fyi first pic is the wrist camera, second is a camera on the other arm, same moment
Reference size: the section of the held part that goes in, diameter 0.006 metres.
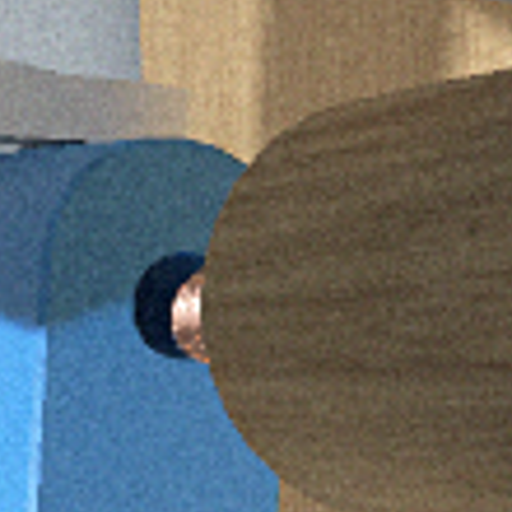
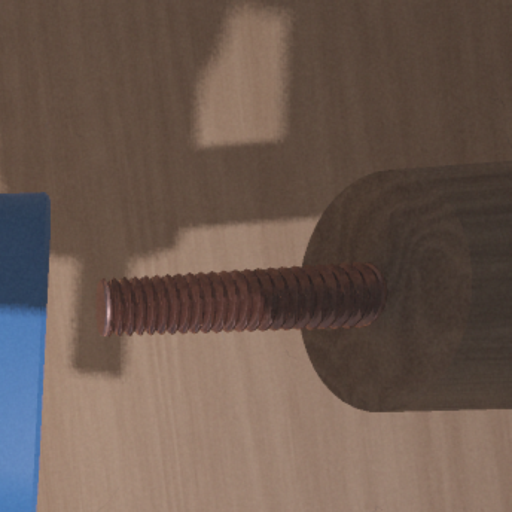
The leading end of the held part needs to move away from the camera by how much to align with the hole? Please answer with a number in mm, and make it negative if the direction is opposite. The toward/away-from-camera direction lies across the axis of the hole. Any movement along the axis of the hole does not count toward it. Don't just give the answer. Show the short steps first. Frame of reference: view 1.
View 1: tip at (217, 318), hole at (186, 306)
View 2: tip at (100, 308), hole at (43, 302)
Let g be the gap along the axis, d the offset away from view 1's camera, and s the offset downward in view 1
s ≈ 0.5 mm
In view 1 it looks 1.8 mm out along the axis: 0.37 g + 0.93 d - 0.01 s = 1.8
In view 2 it looks 5.5 mm out along the axis: 1.0 g - 0.04 d + 0.01 s = 5.5
Solving: g = 5.5 mm, d = -0.2 mm
Answer: 0.2
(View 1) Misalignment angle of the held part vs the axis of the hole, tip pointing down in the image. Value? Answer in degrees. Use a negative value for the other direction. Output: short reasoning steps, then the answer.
Tip at (217, 318)
20 mm back along its center line: (383, 308)
If it were straight, that would be at (377, 338)
The difference has a component of 30.8 px up in the image
At about 19.59 px/mm, that's 30.8 / 19.59 = 1.6 mm
Its rear end leans asin(1.6 / 20) = 5° that way, so its tip points down in the image
Answer: 5
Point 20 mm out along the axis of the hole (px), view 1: (333, 323)
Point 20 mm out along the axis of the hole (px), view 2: (265, 306)
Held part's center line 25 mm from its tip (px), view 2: (402, 292)
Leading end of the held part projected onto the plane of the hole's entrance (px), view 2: (43, 306)
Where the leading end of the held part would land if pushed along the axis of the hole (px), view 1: (181, 313)
